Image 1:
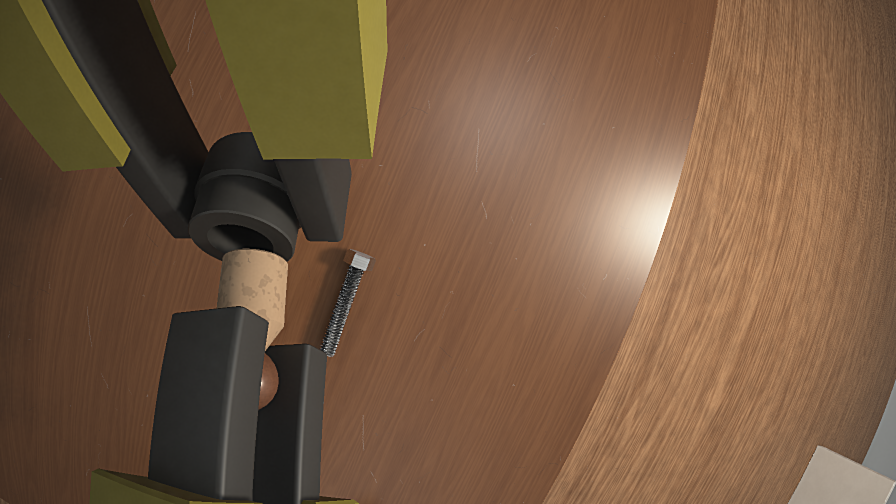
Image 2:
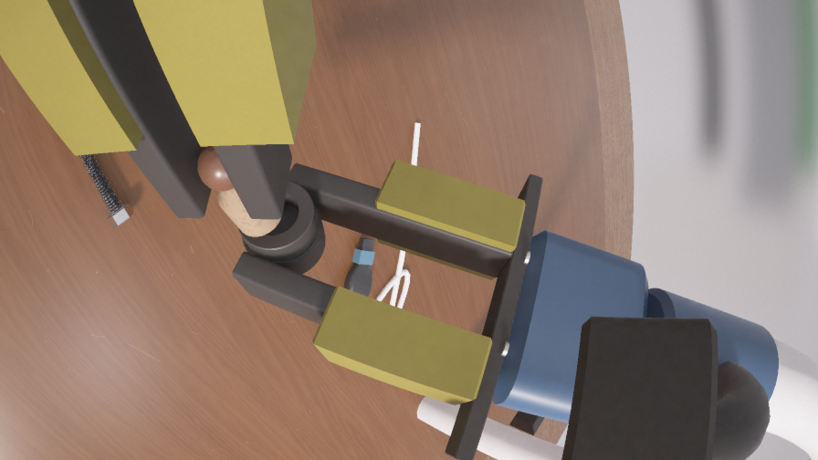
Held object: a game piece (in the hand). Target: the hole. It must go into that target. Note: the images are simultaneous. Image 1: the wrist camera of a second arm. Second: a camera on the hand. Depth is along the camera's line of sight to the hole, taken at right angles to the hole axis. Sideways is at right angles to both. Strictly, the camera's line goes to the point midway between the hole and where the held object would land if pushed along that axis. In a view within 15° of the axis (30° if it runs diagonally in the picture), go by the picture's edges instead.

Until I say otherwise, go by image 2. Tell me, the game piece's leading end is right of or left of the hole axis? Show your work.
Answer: Leading end at x=260, y=215, hole at x=274, y=212
Gap along the axis ≈ 3.4 mm
Pushed straight in, it lands at x=262, y=220
Its miss has a component of 13.7 px left
Scale that way ≈ 2.82 px/mm
Offset = 13.7 / 2.82 = 4.9 mm
Final answer: Left
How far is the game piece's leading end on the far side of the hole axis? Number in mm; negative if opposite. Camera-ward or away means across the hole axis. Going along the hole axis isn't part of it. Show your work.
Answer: Image 2: leading end at x=260, y=215, hole at x=274, y=212
Image 1: leading end at x=255, y=260, hole at x=240, y=243
Let g be the gap along the axis, d the offset away from image 2's camera, and s the offset to the right in image 2
s ≈ -4.8 mm
In image 2 it looks 1.2 mm out along the axis: 0.55 g + 0.84 d + 0.03 s = 1.2
In image 1 it looks 3.2 mm out along the axis: 0.89 g + 0.44 d - 0.09 s = 3.2
Solving: g = 3.4 mm, d = -0.6 mm
Final answer: -0.6
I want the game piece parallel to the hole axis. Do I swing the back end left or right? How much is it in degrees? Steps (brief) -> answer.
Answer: Leading end at x=260, y=215
30 mm back along its center line: x=221, y=163
If it were straight, that would be at x=234, y=162
The difference has a component of 12.1 px left
At about 3.51 px/mm, that's 12.1 / 3.51 = 3.4 mm
Its back end leans asin(3.4 / 30) = 7° that way, so its leading end points right
Final answer: 7° right
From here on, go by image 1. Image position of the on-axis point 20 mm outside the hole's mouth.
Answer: x=223, y=318
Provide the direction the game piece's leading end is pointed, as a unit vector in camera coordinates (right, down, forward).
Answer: [-0.05, -0.93, 0.37]
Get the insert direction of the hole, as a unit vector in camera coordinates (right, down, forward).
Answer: [-0.01, -0.87, 0.49]
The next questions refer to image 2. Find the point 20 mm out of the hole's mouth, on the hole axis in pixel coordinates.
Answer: x=260, y=180
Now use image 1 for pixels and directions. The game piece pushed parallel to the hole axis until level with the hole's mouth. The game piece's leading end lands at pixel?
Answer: x=258, y=248
